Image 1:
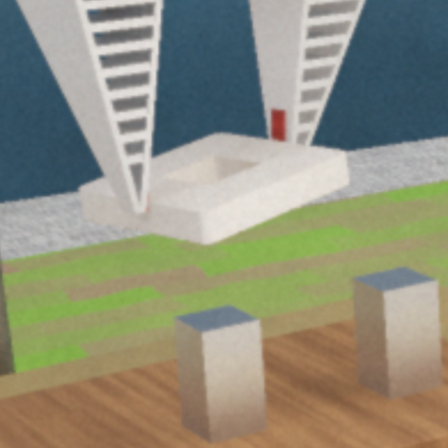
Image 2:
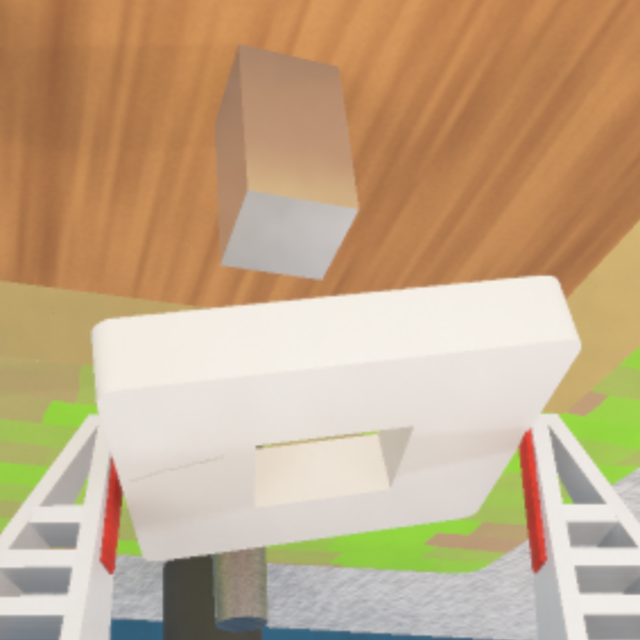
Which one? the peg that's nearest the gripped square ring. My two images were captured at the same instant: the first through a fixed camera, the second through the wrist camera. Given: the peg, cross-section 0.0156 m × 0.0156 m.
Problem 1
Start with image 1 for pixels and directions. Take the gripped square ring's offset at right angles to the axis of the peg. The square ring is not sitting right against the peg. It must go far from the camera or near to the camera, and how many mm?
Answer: Far from the camera, by 4.4 mm.
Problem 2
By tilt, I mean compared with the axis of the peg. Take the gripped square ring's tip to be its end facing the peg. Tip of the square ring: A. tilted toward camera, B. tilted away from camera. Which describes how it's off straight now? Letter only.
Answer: B
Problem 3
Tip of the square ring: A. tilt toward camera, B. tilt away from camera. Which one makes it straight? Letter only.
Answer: A
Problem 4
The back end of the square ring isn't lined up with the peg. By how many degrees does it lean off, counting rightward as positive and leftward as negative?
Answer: -5°
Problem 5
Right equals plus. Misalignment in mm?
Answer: 2.1 mm
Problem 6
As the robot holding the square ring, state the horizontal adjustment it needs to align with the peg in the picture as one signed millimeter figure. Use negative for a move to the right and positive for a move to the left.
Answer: +2.1 mm
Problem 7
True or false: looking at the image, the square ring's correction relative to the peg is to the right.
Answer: False
